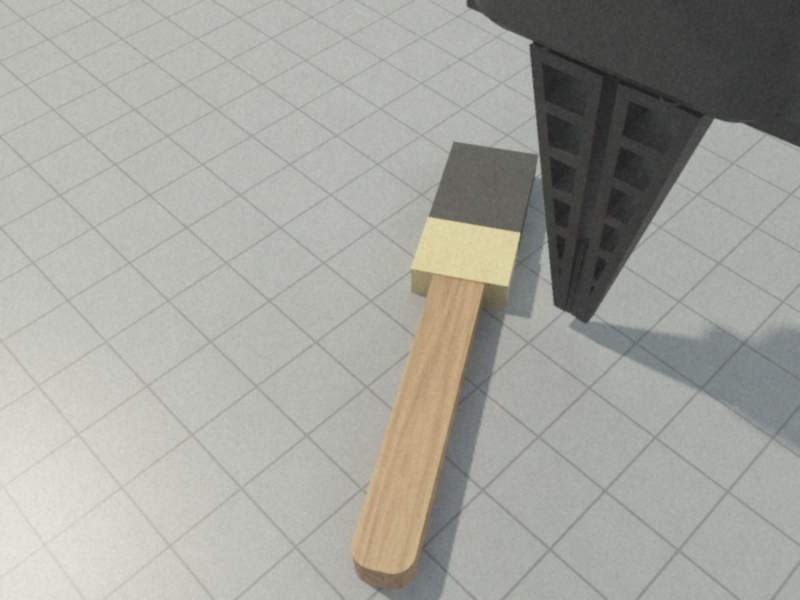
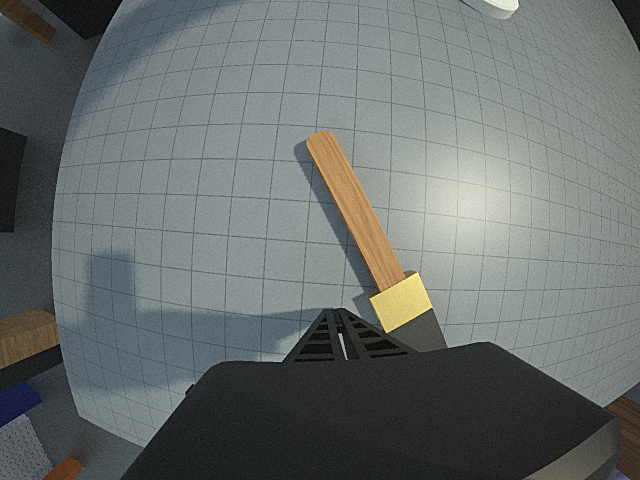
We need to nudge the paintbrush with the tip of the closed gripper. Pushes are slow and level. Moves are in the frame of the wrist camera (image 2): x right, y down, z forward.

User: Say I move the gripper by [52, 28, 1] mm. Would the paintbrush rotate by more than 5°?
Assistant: Yes

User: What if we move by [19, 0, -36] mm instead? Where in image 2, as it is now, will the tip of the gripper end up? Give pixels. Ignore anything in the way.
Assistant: [375, 330]
